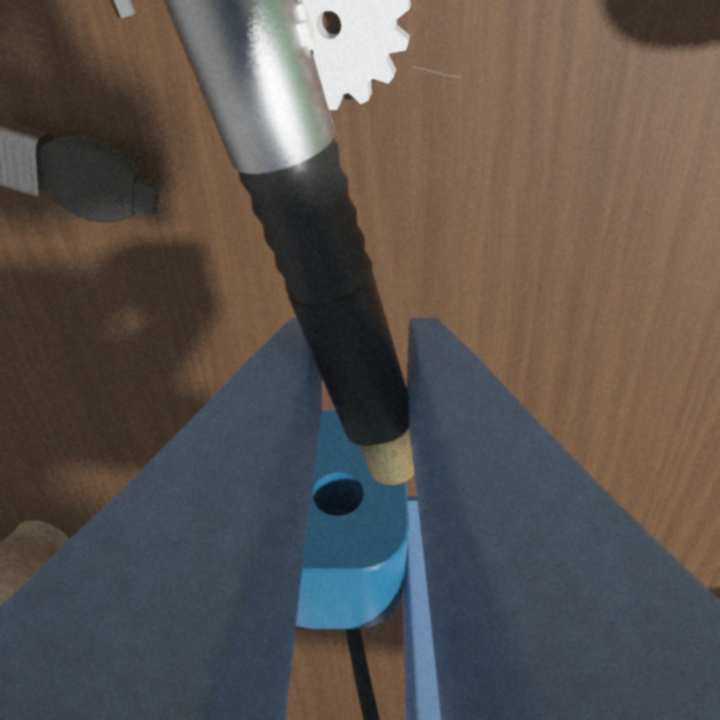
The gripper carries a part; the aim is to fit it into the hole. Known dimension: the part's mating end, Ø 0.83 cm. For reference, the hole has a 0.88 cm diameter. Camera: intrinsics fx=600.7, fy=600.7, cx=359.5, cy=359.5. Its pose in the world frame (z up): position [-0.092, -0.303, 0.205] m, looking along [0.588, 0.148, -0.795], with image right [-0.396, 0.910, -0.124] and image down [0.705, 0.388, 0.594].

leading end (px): (394, 463)
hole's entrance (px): (338, 493)
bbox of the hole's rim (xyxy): [312, 472, 363, 515]
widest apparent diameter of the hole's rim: 51 px
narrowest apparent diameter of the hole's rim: 43 px
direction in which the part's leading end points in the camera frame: [0.25, 0.71, 0.65]
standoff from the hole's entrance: 13 mm
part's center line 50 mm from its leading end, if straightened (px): (413, 147)
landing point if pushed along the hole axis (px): (391, 509)
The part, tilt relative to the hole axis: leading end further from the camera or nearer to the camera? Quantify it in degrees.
nearer, 1°
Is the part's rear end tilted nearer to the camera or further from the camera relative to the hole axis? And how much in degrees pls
further, 1°
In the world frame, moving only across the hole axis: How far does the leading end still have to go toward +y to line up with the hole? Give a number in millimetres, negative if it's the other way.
-9
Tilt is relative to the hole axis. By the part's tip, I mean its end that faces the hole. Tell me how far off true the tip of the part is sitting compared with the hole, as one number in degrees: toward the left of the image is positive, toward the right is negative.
-14°
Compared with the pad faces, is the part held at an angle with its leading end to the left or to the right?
right
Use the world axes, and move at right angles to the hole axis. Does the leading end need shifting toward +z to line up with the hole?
no
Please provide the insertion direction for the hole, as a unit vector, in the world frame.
[0.92, 0.39, -0.11]
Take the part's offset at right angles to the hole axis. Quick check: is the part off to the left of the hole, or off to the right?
It's off to the right.
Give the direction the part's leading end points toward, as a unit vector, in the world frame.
[0.79, 0.60, -0.13]
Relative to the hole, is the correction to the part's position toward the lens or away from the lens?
Away from the lens
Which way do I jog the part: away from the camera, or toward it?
away
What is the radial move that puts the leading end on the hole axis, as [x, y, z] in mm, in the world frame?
[3.5, -8.8, -1.9]
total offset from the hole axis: 10 mm
